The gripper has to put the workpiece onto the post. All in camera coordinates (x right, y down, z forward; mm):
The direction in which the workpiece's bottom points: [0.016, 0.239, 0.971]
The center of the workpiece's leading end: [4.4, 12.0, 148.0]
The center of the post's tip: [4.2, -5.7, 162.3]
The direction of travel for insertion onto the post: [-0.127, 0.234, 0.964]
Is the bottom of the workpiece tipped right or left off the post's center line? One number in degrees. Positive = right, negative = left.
+8
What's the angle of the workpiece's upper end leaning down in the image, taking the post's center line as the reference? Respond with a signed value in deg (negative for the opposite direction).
0
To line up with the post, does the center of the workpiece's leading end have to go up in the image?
Yes
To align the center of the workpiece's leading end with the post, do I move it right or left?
Right
